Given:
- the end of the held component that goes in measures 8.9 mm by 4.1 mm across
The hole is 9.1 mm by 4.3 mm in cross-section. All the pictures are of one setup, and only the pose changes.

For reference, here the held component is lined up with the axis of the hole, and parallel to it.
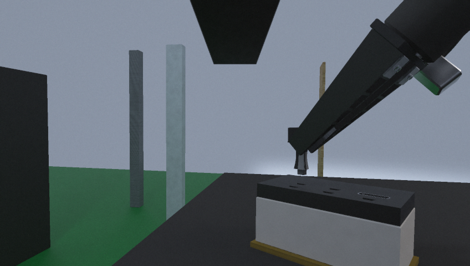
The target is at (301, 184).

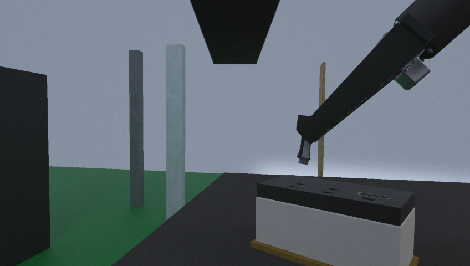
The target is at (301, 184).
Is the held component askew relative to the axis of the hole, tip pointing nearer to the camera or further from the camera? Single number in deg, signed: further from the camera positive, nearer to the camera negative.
-15
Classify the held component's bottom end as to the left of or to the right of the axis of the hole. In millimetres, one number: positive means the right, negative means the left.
1

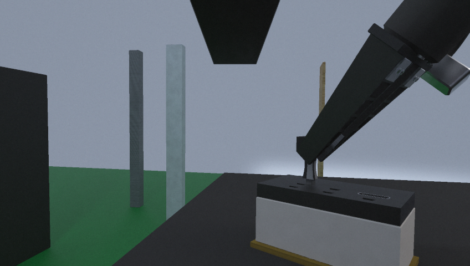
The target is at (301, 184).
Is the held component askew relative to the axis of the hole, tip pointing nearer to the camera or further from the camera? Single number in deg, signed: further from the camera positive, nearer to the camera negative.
0
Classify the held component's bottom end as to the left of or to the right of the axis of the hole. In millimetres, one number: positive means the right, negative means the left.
8

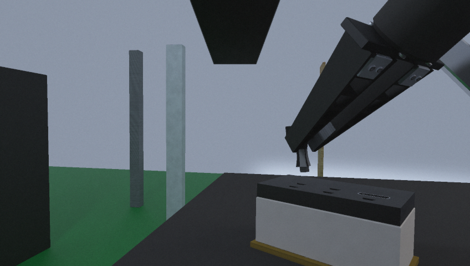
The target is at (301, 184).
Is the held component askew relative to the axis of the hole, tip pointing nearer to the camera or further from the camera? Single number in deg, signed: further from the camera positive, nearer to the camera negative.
-3
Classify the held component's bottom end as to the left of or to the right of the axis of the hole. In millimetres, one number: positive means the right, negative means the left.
2

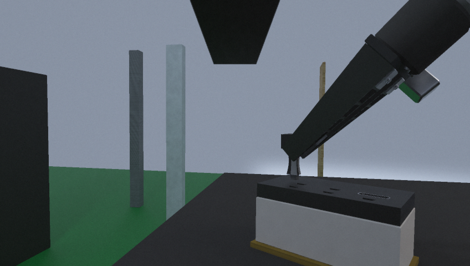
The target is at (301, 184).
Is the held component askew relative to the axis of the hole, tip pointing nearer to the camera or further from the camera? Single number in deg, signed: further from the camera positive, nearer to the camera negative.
0
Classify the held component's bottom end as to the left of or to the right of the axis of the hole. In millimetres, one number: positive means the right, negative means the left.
-7

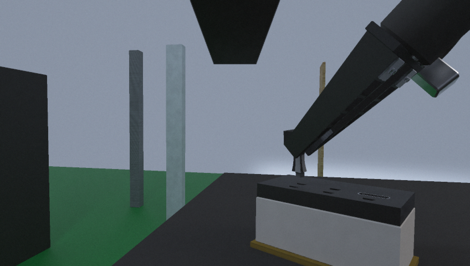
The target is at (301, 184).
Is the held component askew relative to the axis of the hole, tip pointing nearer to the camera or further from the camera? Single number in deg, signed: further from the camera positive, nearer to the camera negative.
5
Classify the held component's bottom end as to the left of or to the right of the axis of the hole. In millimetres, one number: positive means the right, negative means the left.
-2

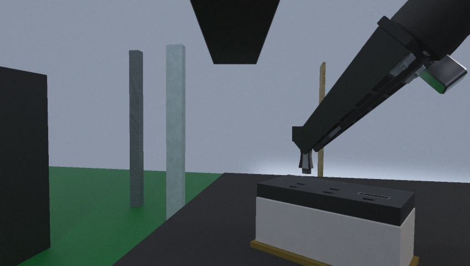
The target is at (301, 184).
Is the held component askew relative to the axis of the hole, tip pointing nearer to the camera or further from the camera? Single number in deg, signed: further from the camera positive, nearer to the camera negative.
0
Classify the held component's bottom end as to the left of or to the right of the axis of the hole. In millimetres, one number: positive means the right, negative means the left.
4
